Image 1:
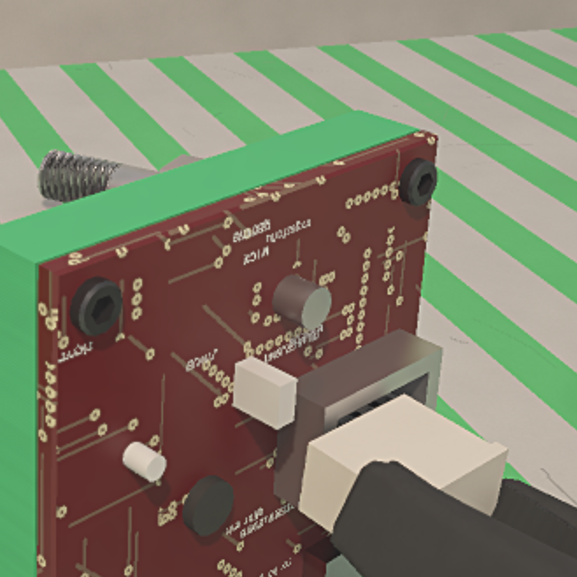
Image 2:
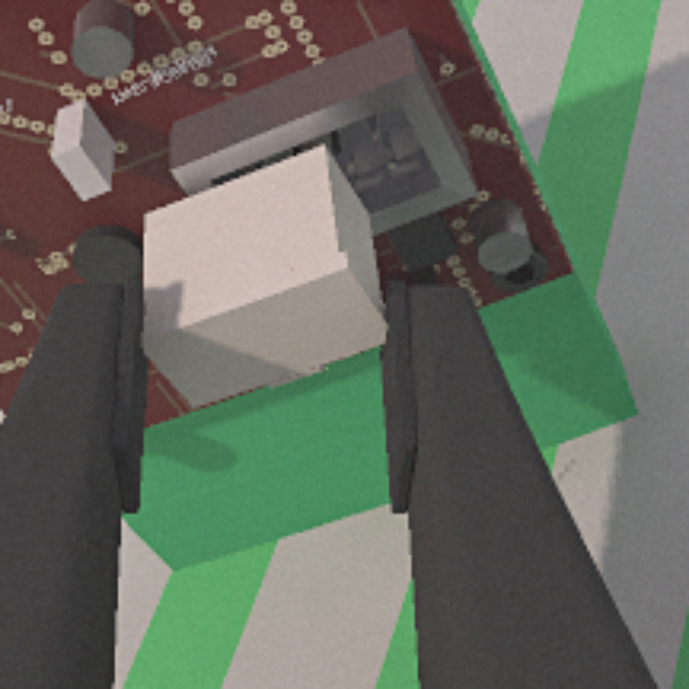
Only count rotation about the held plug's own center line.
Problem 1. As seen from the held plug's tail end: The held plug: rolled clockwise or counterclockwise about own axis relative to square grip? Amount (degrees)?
26° counterclockwise
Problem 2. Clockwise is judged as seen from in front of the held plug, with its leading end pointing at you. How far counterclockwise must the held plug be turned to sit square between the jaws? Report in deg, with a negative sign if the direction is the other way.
+26
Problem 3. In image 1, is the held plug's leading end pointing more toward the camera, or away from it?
Away
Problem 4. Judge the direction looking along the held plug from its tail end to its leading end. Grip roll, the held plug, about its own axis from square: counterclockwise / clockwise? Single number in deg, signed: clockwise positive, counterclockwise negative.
-26
